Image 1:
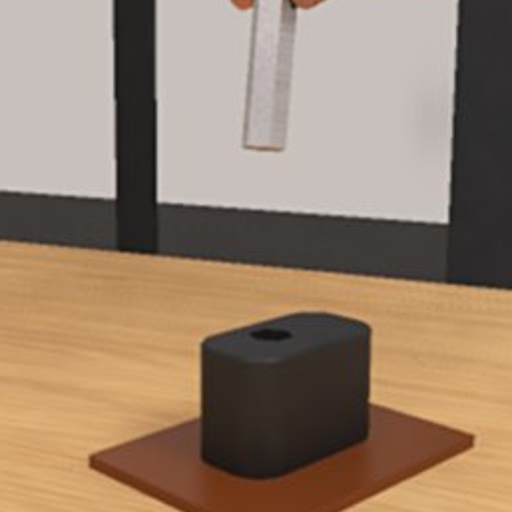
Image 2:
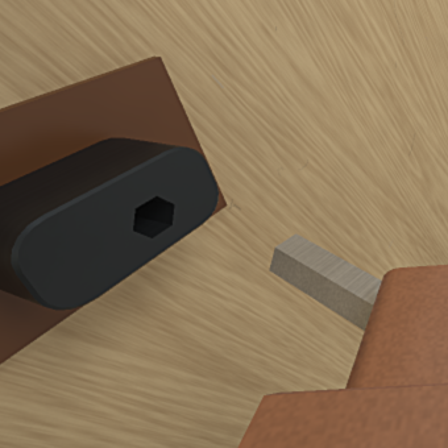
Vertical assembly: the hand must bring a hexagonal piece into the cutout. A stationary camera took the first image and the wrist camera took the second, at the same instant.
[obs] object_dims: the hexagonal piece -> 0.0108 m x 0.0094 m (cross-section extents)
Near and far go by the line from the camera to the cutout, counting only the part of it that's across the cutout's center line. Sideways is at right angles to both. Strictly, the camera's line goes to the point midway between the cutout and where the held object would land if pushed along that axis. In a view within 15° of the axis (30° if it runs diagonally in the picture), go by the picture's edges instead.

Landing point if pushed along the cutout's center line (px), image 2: (160, 224)
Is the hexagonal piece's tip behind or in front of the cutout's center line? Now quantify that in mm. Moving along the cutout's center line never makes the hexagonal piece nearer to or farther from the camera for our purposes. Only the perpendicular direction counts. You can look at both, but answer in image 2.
2.4 mm behind
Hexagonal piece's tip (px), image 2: (289, 255)
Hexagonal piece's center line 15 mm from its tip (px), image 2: (332, 281)
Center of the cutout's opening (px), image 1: (271, 334)
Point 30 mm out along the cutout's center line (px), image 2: (236, 236)
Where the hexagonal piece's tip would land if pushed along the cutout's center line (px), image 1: (261, 332)
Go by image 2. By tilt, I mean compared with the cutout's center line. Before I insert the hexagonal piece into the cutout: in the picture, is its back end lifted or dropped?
Dropped
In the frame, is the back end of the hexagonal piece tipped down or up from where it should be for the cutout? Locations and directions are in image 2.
down
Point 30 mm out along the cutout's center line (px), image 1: (272, 213)
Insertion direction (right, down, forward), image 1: [0.00, 0.98, 0.19]
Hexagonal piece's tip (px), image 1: (263, 149)
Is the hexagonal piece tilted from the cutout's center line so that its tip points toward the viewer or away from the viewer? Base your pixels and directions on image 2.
Away
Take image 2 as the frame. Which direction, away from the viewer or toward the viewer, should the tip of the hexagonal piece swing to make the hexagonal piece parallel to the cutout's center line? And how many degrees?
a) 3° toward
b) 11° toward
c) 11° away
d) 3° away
a
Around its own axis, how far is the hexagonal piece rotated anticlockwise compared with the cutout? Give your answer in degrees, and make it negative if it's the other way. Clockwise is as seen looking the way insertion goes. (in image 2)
-2
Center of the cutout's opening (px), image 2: (154, 217)
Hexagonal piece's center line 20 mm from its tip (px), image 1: (270, 65)
